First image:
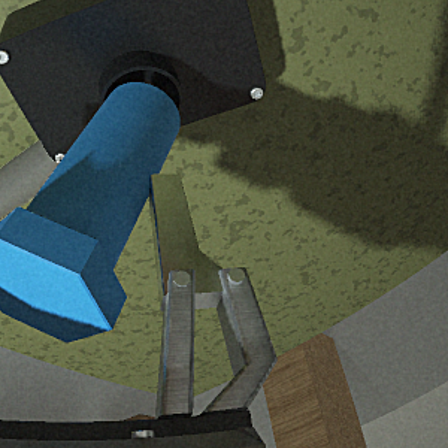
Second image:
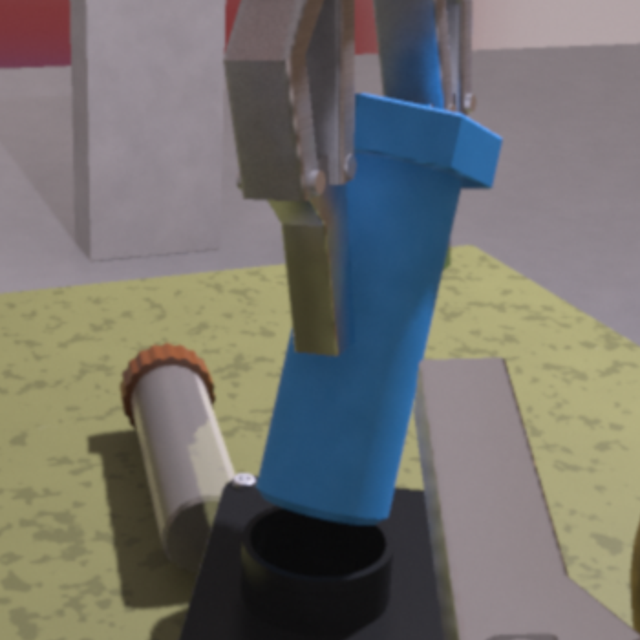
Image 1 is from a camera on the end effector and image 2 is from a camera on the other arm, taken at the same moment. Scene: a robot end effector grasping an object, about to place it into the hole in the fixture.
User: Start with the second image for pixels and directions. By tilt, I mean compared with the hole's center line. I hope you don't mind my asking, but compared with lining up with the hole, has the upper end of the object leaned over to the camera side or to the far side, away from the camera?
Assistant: Far side
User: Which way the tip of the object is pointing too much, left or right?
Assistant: It points too much to the left.
